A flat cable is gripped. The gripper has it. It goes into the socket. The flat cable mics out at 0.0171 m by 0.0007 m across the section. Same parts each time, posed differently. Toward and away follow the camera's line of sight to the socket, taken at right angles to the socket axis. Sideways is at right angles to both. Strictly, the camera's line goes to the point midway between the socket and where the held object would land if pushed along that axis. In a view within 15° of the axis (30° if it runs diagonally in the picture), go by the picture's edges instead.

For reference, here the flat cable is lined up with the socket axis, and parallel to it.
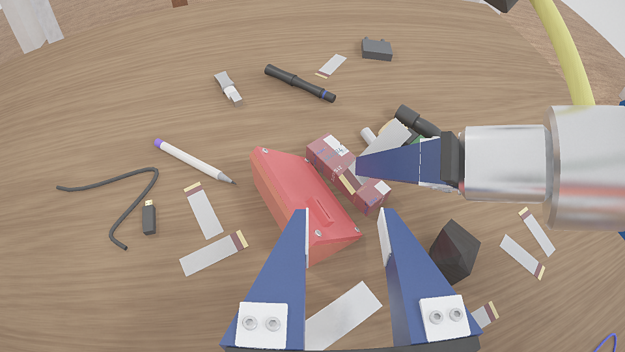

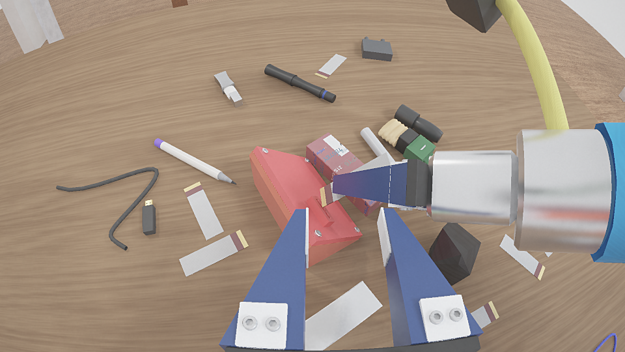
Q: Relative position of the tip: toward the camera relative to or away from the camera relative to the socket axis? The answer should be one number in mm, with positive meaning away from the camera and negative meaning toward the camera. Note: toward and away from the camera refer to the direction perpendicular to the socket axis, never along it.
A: +5.4

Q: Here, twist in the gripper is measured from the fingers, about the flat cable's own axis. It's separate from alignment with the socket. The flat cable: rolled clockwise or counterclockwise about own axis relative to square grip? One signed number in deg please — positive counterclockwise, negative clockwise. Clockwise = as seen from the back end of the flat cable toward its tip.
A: -23

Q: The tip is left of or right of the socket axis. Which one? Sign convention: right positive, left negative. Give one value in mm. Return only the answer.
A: -6.5

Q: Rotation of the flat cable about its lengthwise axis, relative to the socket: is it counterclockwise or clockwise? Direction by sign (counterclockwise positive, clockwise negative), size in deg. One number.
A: -22
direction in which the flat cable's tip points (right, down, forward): [-0.78, 0.45, 0.43]

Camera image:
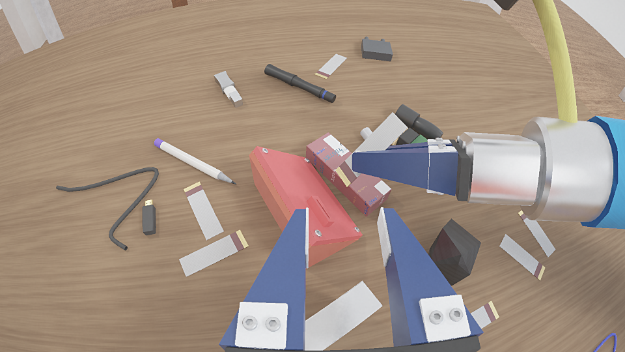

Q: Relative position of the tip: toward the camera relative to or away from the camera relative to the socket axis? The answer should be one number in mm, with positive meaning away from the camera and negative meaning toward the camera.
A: +2.7

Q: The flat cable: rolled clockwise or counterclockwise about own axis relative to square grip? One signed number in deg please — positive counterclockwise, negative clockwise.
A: -31

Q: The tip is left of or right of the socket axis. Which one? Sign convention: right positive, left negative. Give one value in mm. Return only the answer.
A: -5.9

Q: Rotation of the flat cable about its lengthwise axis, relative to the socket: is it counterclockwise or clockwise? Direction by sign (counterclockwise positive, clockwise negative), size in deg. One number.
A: -7
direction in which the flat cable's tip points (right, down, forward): [-0.66, 0.68, 0.33]

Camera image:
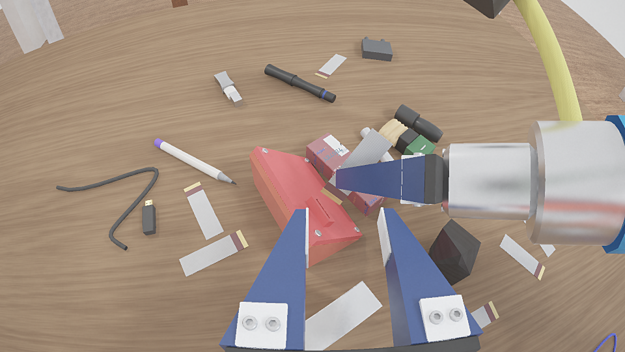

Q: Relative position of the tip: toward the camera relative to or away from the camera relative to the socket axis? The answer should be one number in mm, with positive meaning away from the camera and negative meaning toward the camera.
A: -4.2

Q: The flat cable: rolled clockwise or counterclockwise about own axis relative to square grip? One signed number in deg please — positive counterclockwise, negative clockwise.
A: +31

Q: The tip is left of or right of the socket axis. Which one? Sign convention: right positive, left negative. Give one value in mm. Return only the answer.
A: -1.8

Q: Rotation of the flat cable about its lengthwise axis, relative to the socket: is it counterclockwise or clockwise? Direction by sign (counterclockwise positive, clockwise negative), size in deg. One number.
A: +36
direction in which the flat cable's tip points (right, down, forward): [-0.55, 0.70, 0.47]

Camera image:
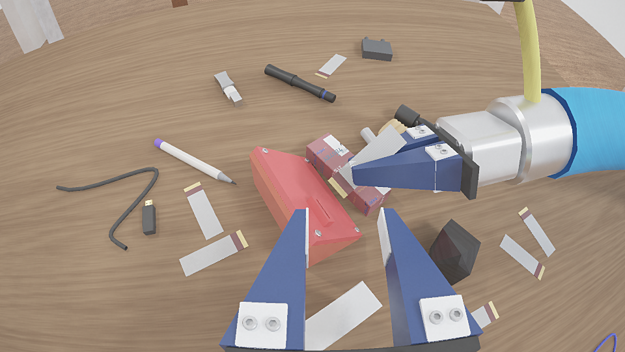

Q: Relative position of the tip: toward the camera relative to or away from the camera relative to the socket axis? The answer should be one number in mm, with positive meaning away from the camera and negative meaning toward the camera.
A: -3.6

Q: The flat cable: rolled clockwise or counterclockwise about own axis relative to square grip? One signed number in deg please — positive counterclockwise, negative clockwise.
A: -27

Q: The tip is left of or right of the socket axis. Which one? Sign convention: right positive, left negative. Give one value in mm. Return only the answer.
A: -3.2

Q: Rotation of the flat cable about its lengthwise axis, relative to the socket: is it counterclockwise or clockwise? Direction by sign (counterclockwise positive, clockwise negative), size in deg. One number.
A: +25
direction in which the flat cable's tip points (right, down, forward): [-0.72, 0.65, 0.23]

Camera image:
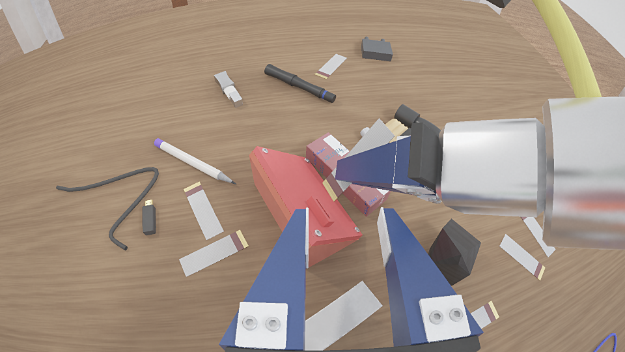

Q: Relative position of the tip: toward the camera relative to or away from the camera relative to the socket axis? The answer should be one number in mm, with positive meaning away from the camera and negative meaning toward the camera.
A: -15.3

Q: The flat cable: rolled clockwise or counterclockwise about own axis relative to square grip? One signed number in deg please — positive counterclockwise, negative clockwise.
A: 0

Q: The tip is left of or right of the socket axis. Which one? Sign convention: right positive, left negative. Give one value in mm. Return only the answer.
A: -5.6

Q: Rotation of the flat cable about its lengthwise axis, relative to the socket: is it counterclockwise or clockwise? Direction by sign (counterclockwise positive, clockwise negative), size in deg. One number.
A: -8
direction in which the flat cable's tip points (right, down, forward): [-0.58, 0.69, 0.43]

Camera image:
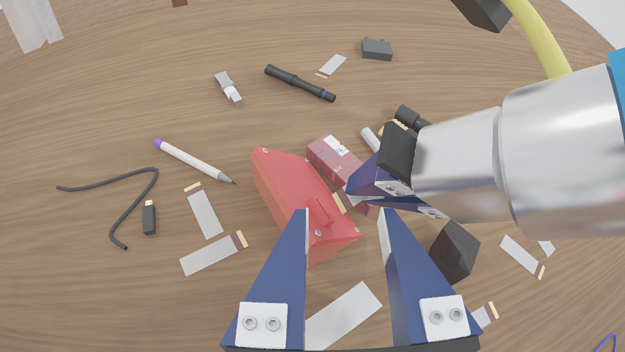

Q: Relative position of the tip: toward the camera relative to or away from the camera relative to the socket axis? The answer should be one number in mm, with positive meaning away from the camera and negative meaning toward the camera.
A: +2.3

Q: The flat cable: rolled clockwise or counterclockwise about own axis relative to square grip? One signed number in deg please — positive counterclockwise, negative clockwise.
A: +29

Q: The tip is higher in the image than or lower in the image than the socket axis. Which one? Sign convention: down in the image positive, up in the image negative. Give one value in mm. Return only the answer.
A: +5.2

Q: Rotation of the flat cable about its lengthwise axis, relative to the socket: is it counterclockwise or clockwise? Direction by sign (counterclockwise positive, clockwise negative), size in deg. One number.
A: +1
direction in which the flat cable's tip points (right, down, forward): [-0.73, 0.58, 0.35]

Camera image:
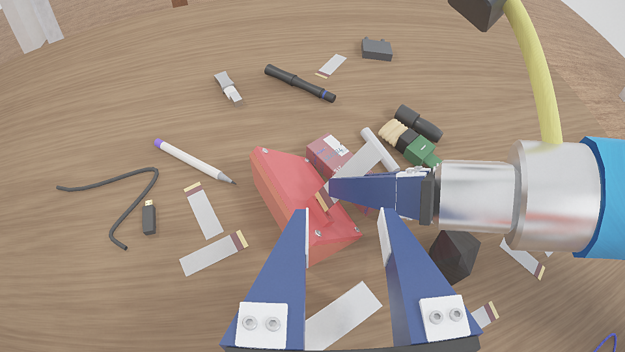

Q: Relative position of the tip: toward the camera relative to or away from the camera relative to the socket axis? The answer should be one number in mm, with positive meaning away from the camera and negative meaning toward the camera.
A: +0.8

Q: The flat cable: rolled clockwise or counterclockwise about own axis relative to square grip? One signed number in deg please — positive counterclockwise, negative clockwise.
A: -20

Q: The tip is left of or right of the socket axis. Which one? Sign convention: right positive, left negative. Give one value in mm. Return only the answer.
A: -4.5

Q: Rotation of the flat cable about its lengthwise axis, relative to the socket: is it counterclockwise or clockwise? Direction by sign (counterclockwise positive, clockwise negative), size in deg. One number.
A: -5
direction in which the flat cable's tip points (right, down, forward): [-0.64, 0.66, 0.38]
